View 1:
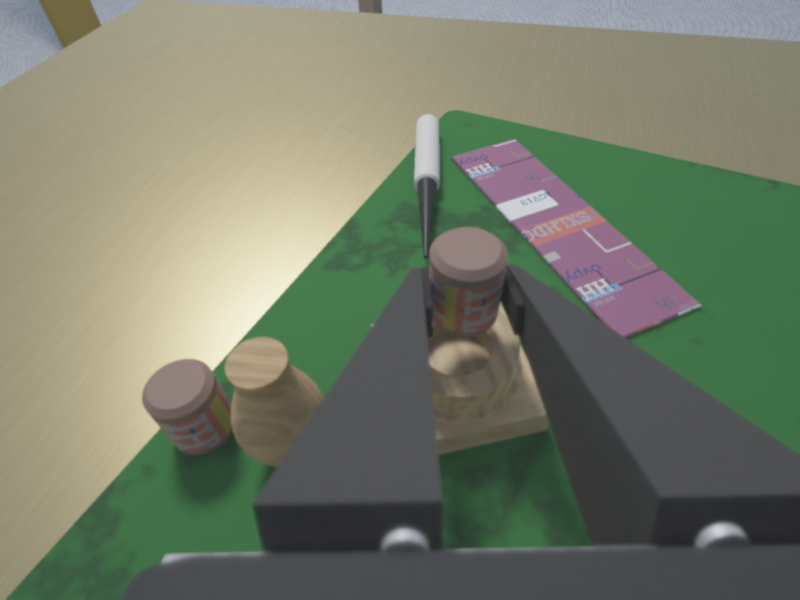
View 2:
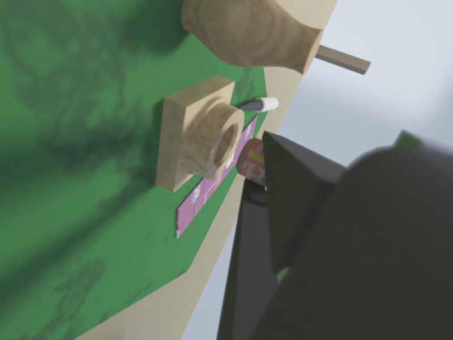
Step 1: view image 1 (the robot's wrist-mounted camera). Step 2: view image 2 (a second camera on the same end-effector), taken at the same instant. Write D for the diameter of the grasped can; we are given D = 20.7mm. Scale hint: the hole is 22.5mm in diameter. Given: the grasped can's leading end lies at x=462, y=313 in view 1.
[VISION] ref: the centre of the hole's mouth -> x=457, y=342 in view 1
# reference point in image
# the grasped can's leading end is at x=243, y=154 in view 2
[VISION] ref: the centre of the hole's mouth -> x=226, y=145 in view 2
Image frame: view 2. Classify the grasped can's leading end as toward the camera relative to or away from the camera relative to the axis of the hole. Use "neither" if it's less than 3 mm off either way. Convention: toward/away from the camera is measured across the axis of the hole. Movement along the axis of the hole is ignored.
away

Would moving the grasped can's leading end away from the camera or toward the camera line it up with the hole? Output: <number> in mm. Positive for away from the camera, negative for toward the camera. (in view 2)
-4.6

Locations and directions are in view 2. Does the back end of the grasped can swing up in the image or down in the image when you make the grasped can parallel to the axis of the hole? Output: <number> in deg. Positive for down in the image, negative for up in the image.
0

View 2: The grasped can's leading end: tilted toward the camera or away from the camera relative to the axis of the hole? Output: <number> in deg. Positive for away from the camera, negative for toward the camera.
0
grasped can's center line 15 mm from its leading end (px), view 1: x=466, y=279
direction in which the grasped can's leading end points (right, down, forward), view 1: [0.03, 0.66, 0.75]
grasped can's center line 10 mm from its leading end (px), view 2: x=260, y=162
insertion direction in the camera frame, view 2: [-0.87, -0.43, 0.24]
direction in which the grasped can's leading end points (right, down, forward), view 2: [-0.87, -0.43, 0.24]
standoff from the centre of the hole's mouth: 8.9 mm
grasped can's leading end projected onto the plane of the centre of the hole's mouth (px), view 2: x=228, y=147
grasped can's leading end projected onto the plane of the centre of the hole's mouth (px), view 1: x=461, y=331
